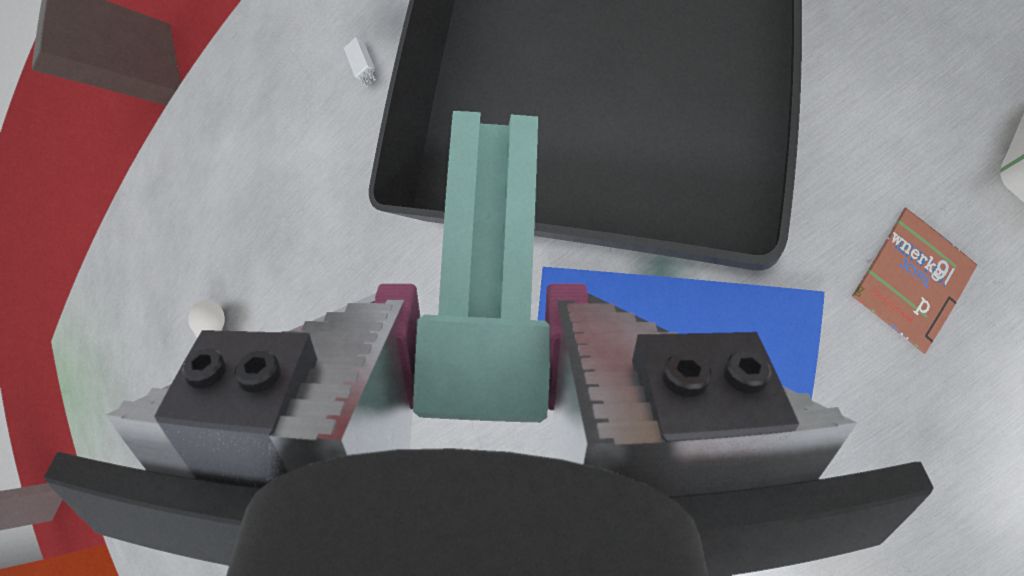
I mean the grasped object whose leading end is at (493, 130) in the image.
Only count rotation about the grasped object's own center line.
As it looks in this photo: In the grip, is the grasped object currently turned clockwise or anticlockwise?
Clockwise
